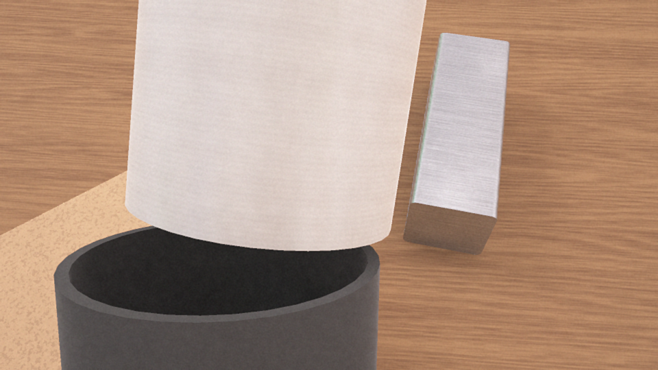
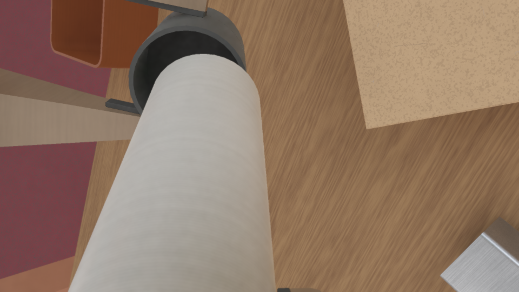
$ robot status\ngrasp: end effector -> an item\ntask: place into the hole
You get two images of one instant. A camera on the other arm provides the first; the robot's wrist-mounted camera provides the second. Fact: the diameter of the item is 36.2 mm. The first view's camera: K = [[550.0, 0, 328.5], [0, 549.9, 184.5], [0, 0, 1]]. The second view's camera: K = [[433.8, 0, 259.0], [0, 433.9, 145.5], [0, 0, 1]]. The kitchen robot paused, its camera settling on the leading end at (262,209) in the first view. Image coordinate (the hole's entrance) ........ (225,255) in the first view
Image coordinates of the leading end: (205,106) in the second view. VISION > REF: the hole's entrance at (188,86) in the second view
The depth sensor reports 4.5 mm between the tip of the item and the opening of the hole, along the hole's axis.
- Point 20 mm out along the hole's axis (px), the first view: (222,99)
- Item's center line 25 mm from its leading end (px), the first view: (282,26)
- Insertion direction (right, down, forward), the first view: [-0.02, 0.98, 0.19]
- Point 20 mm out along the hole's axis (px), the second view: (182,106)
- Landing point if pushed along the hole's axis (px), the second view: (206,101)
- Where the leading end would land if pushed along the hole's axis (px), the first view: (262,240)
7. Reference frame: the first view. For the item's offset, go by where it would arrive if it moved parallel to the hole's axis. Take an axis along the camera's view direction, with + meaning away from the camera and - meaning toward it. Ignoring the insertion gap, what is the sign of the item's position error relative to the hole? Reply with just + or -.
+
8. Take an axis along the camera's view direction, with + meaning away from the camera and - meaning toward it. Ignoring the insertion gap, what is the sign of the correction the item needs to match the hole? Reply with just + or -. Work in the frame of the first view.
-
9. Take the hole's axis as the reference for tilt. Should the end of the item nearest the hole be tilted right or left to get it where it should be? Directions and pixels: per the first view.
right
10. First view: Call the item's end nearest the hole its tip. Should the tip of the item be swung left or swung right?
It should be swung right.
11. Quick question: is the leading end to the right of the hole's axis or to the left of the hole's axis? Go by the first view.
Right
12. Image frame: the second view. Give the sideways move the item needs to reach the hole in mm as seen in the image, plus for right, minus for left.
-7 mm
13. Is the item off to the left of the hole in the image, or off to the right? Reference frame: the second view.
It's off to the right.
